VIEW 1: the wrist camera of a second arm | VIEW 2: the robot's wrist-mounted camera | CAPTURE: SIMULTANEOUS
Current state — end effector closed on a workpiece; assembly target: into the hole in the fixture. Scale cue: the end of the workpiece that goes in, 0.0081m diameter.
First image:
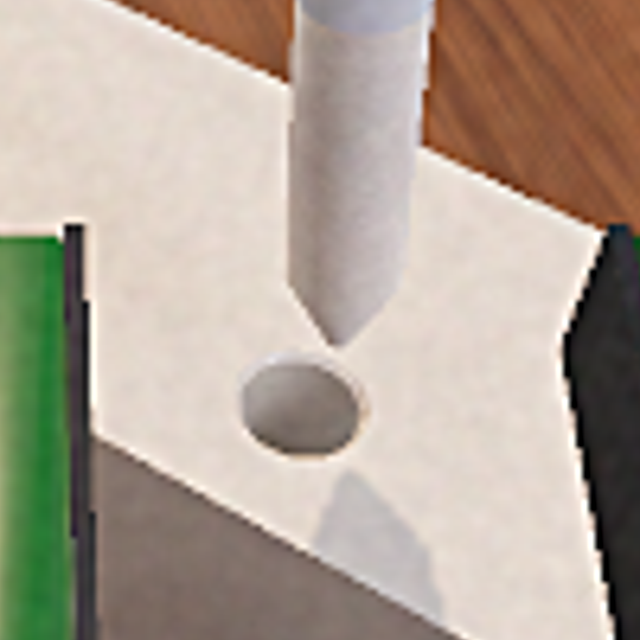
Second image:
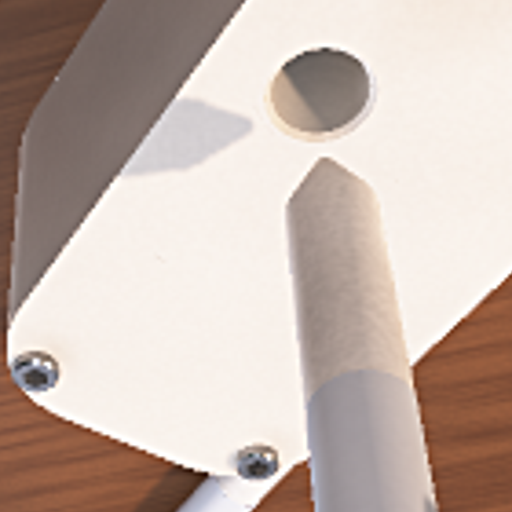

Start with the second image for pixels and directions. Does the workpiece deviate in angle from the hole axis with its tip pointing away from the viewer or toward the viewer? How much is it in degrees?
Away, 6°
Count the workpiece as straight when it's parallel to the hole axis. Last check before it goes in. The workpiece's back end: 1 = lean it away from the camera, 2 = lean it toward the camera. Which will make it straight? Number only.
1
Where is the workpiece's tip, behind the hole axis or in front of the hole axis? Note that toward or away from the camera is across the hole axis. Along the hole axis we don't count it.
Behind
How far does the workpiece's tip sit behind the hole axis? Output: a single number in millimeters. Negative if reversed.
1.4
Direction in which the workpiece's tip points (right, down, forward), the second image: [0.00, -0.74, 0.67]
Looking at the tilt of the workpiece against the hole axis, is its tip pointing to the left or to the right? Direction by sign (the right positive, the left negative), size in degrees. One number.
-1
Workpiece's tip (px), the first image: [338, 336]
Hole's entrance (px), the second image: [320, 95]
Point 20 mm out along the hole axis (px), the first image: [345, 221]
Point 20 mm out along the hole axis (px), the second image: [337, 247]
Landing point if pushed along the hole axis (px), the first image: [321, 405]
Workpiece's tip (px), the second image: [325, 167]
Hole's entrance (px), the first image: [300, 404]
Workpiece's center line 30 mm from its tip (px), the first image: [362, 18]
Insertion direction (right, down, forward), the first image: [-0.04, 0.66, 0.75]
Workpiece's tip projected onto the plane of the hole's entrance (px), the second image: [318, 109]
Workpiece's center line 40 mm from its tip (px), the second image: [371, 485]
